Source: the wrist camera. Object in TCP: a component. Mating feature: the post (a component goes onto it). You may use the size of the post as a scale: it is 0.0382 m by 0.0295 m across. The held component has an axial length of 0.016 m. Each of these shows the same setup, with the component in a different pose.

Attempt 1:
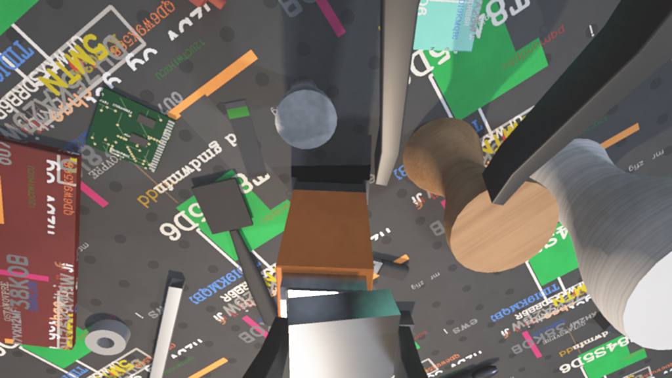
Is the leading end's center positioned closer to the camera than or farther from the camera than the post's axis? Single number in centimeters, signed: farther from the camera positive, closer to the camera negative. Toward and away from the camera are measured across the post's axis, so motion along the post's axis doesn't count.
-0.05
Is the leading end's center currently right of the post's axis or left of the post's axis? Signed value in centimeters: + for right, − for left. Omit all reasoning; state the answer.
0.69
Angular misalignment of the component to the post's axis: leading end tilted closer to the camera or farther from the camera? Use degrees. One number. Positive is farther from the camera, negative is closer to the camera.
6
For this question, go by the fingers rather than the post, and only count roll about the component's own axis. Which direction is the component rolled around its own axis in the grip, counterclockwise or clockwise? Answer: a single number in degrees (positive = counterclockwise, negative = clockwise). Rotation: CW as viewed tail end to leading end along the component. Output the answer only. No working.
1
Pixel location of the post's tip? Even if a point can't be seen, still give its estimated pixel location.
(323, 312)

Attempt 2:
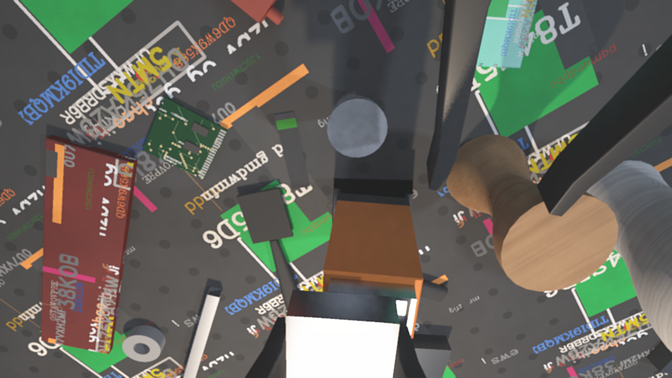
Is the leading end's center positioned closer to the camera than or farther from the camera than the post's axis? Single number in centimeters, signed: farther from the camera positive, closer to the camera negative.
-0.05
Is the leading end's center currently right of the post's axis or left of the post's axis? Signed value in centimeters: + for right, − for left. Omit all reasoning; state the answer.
-1.20
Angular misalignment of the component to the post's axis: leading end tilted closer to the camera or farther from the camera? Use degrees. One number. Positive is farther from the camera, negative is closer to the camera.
1
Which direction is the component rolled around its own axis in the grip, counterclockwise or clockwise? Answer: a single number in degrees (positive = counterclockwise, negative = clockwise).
0
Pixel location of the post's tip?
(369, 321)

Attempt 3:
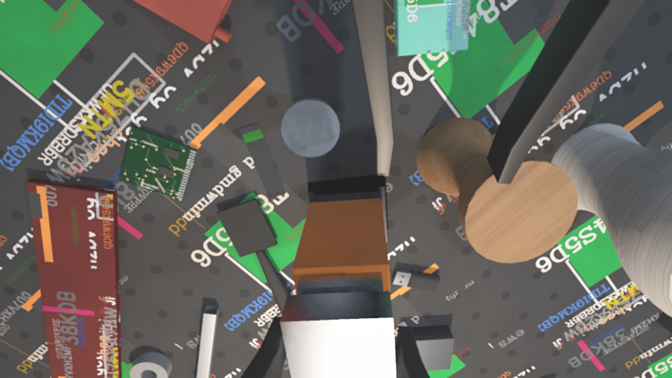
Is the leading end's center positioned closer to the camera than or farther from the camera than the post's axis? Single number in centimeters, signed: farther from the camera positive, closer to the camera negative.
0.05
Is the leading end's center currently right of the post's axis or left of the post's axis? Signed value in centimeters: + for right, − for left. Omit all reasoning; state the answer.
0.01
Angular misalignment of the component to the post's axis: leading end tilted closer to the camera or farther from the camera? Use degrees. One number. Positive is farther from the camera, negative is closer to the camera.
0
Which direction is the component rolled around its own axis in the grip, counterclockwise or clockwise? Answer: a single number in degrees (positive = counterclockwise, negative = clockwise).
8
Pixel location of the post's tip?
(342, 312)

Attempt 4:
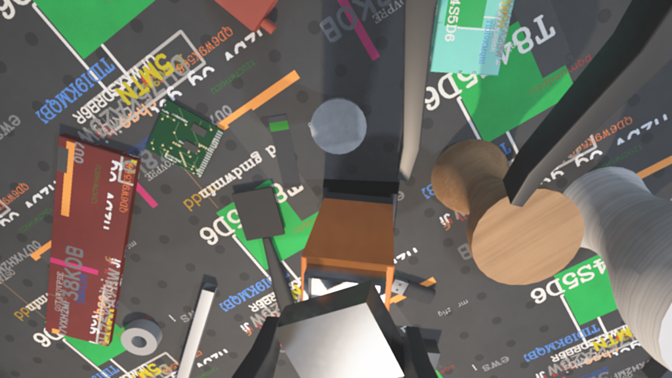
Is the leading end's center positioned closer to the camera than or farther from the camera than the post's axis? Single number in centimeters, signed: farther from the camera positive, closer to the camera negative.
-0.04
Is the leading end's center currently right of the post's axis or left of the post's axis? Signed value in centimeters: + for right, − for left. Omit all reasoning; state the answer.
0.22
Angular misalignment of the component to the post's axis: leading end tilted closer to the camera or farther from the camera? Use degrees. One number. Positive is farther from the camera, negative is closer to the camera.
2
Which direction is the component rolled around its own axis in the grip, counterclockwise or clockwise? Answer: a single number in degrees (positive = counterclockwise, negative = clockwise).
30
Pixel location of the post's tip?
(342, 304)

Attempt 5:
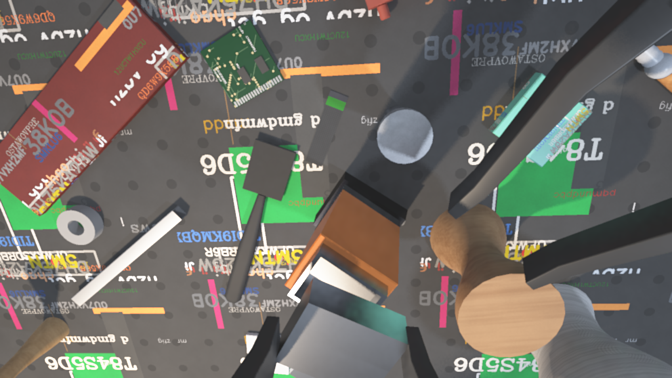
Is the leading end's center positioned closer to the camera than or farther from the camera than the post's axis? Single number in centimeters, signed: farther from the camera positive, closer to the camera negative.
0.32
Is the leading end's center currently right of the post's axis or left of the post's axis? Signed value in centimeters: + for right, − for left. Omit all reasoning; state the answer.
0.58
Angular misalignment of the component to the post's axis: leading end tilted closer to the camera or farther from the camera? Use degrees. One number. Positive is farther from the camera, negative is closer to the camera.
-5
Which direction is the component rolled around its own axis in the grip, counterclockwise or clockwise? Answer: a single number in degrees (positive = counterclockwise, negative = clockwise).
-23
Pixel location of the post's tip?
(336, 296)

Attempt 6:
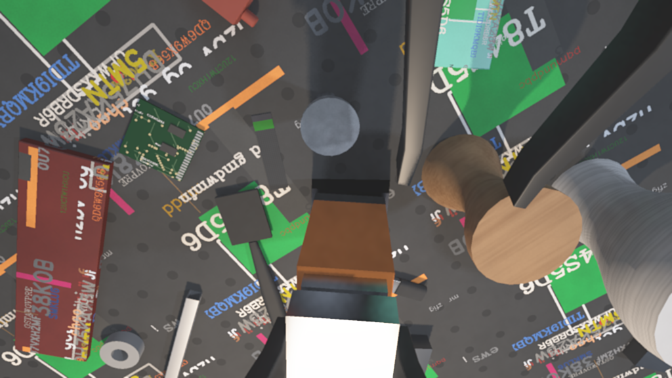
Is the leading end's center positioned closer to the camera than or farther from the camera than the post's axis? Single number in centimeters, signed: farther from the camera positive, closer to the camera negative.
0.00
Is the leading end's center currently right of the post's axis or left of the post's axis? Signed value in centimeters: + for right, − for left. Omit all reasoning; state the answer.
0.00
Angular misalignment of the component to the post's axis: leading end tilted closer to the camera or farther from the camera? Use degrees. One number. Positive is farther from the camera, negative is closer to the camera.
0
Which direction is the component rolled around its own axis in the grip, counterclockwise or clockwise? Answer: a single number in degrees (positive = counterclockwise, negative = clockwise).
0
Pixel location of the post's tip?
(342, 315)

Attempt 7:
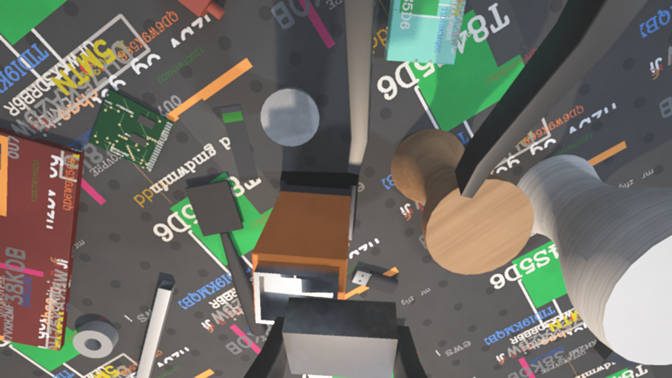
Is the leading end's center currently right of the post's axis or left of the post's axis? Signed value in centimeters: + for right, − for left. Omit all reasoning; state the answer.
2.21
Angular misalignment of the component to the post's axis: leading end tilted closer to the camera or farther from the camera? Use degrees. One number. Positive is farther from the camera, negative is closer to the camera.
-16
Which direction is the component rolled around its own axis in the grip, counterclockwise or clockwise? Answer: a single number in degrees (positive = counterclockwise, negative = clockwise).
3
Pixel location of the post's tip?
(295, 301)

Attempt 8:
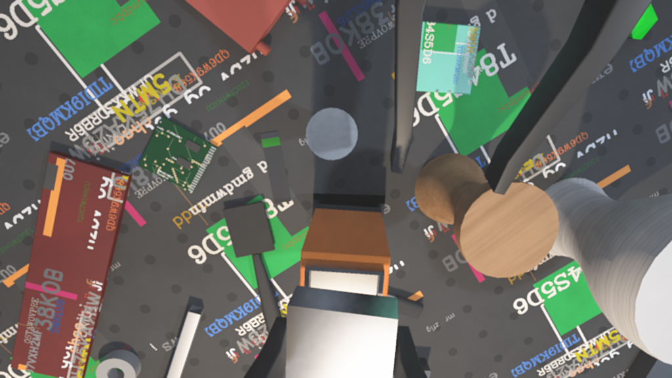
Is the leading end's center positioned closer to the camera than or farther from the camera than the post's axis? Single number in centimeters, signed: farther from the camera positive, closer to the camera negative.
0.31
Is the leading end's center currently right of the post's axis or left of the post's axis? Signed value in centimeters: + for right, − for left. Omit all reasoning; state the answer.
0.13
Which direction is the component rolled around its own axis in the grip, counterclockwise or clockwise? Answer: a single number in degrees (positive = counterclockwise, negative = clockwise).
0
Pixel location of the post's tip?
(342, 297)
